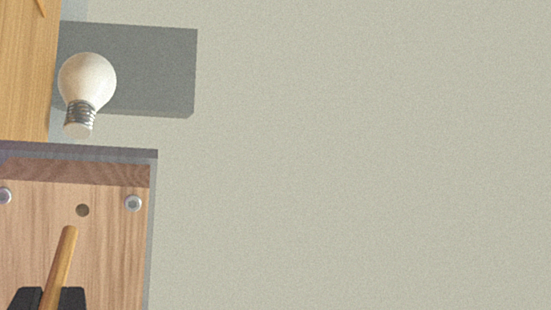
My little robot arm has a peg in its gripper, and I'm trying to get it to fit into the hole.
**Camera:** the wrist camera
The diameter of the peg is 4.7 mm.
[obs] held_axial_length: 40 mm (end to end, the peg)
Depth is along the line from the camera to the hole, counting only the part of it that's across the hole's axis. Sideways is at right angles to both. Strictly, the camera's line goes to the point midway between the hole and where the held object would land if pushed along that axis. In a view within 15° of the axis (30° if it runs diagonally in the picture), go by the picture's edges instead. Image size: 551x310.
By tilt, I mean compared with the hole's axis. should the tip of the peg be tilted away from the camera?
yes
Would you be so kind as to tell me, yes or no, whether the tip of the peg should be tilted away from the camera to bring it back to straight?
Yes
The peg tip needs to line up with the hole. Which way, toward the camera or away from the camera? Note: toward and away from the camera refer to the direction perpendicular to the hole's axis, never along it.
Away
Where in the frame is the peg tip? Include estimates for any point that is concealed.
(70, 231)
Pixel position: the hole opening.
(82, 210)
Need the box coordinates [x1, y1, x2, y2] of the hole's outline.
[75, 203, 89, 217]
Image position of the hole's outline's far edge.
(80, 216)
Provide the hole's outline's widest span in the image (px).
14 px
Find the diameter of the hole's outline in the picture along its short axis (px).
13 px
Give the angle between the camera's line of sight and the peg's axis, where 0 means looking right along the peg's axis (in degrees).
46.0°
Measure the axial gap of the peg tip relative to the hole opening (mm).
26.1 mm
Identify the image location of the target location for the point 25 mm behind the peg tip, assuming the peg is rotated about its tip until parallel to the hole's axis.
(48, 284)
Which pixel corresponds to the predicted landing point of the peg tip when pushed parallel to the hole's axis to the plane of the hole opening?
(85, 193)
